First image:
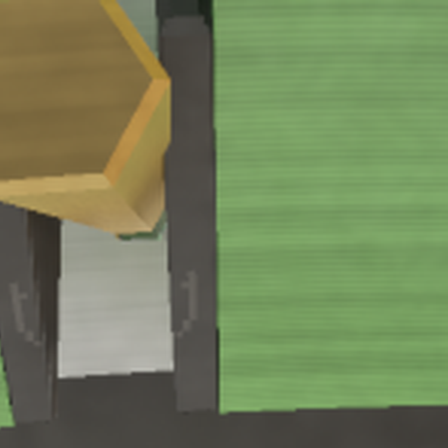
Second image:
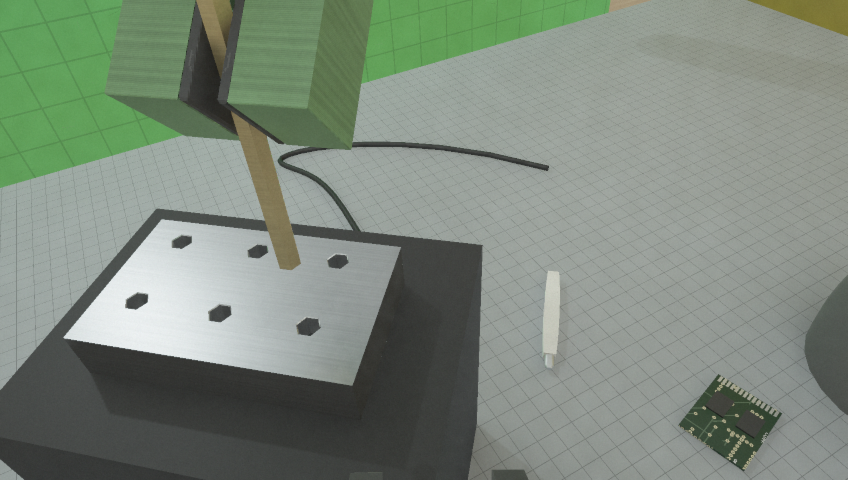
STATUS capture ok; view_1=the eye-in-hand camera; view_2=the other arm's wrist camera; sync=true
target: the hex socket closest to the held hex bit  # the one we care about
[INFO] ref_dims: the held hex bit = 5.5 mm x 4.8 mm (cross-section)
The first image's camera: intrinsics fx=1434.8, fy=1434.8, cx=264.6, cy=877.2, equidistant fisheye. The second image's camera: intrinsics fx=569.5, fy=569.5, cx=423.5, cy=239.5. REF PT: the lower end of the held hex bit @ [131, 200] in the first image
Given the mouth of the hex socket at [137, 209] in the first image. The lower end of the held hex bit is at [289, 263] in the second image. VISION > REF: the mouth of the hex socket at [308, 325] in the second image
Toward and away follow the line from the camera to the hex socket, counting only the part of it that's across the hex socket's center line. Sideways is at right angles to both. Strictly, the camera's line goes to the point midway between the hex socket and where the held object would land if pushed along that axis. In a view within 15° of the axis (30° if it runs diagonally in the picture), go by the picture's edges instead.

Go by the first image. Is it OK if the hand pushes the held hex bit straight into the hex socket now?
Yes. It's lined up and straight, so slide it straight in.

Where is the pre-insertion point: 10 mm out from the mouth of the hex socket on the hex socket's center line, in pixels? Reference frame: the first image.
[135, 206]

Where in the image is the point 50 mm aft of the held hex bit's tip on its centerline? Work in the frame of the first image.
[98, 158]

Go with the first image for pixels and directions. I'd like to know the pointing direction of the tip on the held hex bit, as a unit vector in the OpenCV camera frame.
[-0.07, -0.42, 0.90]

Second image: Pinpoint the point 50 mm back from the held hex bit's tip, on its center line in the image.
[228, 53]

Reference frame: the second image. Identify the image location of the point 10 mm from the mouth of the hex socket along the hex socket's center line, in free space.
[300, 300]

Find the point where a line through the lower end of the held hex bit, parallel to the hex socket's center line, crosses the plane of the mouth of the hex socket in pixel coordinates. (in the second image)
[308, 325]

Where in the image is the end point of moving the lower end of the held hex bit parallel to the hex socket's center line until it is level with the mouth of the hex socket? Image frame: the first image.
[137, 209]
